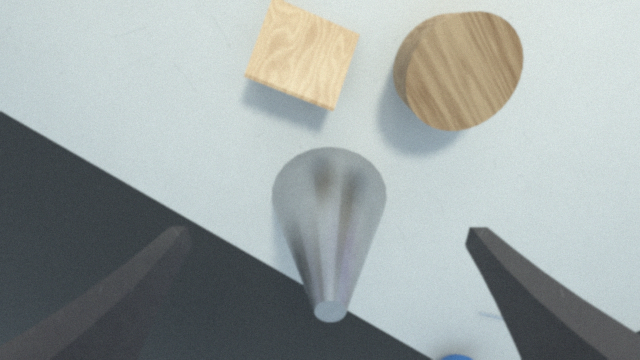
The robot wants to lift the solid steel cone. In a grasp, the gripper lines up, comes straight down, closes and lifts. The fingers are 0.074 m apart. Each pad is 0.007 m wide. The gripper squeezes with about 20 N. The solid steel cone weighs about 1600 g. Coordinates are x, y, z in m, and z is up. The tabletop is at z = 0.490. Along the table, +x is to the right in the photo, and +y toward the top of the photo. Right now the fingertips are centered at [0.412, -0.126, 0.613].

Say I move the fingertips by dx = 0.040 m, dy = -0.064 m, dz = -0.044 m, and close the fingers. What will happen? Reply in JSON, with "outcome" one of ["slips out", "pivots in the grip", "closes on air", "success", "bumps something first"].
{"outcome": "bumps something first"}

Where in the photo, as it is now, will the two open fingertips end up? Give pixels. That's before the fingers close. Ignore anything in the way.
[331, 282] and [480, 283]

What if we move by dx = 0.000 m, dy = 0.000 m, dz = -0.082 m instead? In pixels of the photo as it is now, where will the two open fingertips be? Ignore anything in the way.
[254, 134] and [399, 133]

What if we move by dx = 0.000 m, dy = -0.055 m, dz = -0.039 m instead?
[247, 274] and [404, 275]

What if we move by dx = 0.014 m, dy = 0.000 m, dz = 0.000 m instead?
[243, 235] and [522, 236]

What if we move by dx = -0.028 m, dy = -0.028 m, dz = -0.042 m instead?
[179, 223] and [347, 223]
